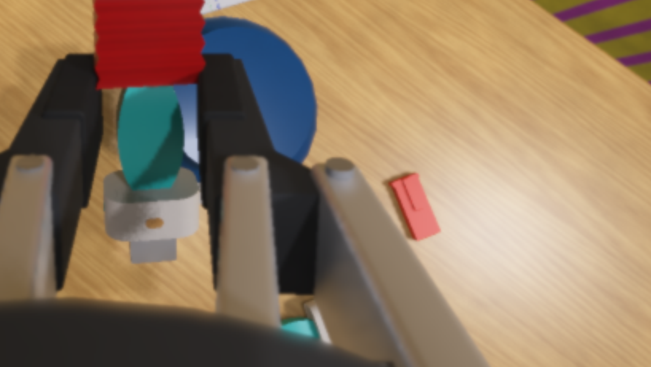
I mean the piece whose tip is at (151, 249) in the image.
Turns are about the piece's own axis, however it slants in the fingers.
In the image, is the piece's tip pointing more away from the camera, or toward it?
away

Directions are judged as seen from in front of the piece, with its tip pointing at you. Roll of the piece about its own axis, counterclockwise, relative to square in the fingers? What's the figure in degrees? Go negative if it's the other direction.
-7.8
